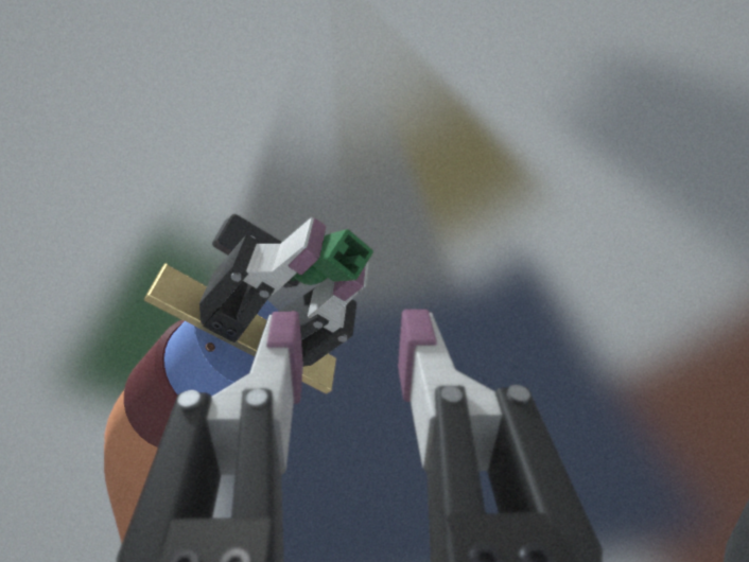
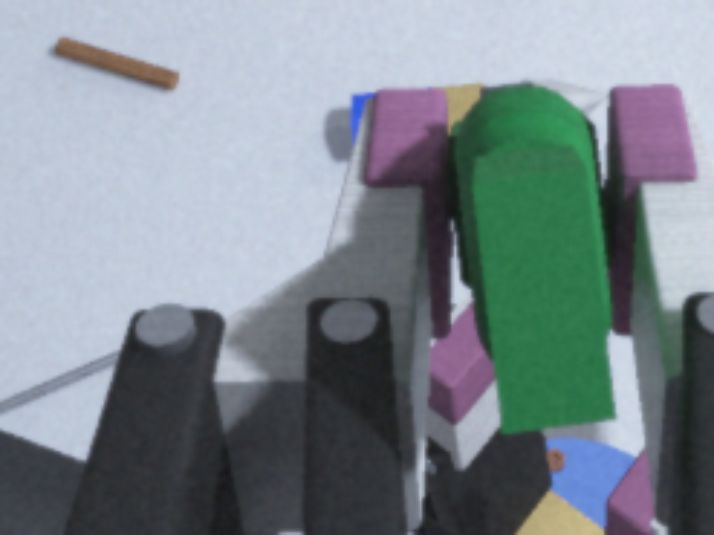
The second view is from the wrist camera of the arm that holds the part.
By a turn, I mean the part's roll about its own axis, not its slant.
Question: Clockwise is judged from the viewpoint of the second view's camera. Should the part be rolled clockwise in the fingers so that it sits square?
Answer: yes
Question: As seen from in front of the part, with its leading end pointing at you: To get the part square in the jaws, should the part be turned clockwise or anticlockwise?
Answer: anticlockwise
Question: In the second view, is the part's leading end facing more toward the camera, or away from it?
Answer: away
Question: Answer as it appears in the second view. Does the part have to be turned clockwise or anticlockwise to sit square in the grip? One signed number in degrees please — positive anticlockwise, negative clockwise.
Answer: -6
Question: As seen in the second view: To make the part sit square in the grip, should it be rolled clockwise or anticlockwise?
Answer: clockwise
